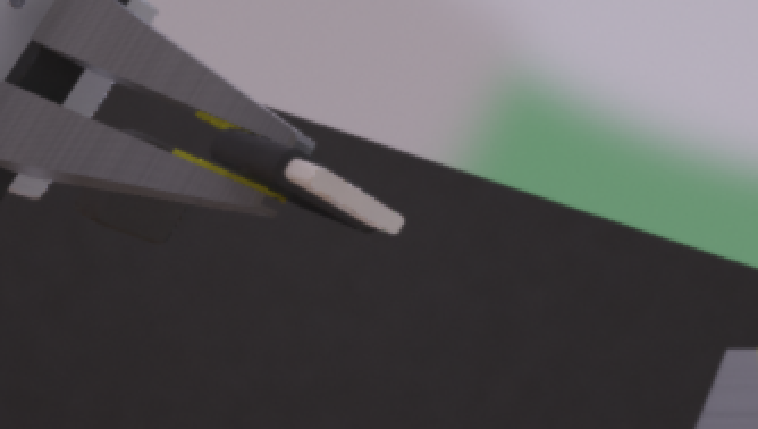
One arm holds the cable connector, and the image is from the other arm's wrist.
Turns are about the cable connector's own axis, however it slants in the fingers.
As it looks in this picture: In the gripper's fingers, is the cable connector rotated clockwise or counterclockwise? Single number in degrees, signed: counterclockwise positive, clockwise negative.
-3
